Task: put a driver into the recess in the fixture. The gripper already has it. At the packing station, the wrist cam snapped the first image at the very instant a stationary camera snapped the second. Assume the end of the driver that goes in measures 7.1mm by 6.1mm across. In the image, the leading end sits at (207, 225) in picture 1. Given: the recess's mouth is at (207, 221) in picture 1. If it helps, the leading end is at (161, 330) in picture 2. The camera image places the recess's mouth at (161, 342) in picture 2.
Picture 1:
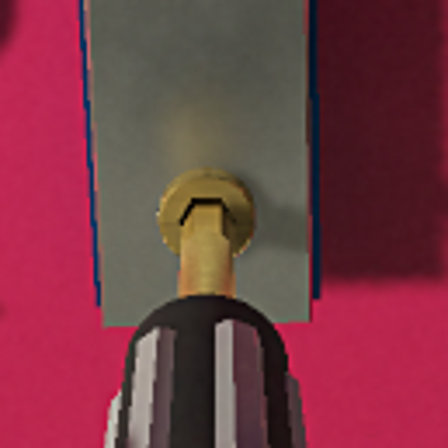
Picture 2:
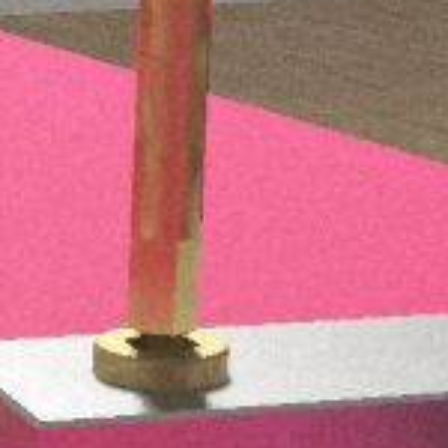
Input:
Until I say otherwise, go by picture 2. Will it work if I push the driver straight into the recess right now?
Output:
Yes. It's lined up and straight, so slide it straight in.
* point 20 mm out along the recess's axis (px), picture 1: (206, 285)
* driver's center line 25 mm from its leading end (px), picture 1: (207, 309)
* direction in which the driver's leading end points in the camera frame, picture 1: [0.01, -0.25, 0.97]
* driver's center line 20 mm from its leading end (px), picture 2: (170, 133)
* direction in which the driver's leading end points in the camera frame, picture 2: [-0.07, 0.98, 0.20]
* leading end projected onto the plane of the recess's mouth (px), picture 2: (160, 342)
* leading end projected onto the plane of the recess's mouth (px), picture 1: (207, 221)
